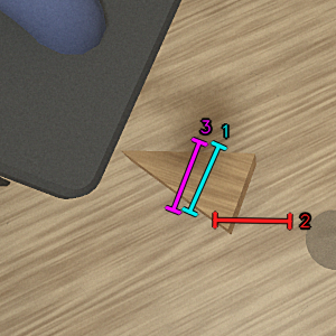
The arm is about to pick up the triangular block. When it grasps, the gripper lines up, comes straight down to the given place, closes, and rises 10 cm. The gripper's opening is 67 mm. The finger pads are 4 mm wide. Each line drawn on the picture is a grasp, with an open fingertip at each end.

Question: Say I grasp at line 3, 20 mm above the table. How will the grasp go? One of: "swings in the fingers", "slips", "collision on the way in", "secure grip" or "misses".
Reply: secure grip
